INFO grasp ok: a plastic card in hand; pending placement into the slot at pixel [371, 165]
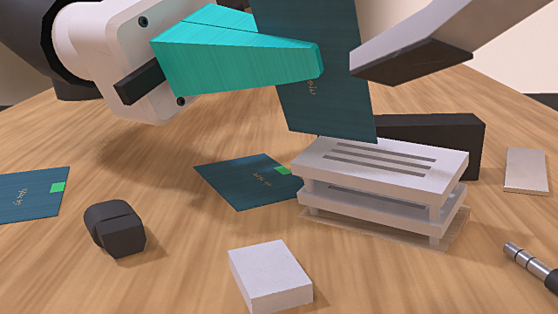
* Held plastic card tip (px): [331, 137]
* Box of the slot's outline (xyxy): [322, 154, 426, 177]
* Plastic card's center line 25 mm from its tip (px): [321, 93]
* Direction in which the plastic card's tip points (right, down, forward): [0.18, 0.70, 0.69]
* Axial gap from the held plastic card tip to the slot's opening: 6.3 mm
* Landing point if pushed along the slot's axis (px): [333, 147]
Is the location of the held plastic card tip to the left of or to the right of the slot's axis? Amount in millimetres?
18.5 mm left
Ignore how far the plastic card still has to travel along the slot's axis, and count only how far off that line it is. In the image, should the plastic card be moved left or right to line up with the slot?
Right
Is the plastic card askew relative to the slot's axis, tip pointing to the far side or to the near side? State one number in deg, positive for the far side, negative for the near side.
5
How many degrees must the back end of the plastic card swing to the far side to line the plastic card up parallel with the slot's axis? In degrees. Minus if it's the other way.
5
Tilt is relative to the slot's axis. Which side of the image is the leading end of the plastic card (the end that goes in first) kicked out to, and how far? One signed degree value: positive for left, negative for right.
-4°
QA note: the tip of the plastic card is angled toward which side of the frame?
Right
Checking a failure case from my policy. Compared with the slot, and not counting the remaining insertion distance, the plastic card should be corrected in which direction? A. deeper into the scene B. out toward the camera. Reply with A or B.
B
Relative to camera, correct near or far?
Near
